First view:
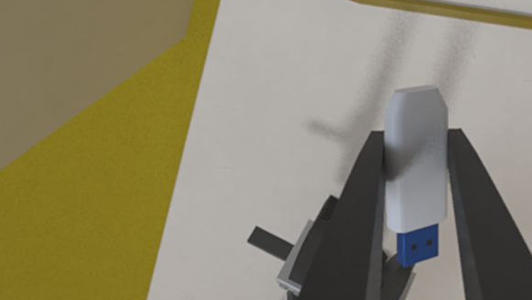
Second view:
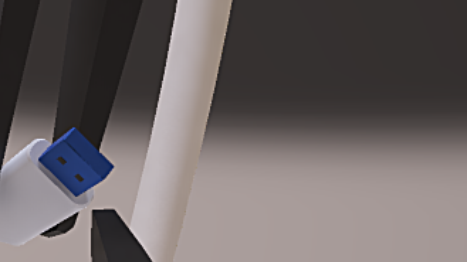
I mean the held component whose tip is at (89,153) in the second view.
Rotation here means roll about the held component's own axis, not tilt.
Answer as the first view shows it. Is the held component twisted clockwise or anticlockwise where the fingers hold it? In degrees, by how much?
Anticlockwise, 30.4°
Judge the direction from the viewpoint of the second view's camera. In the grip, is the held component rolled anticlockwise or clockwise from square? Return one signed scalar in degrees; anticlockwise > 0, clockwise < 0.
-30.4
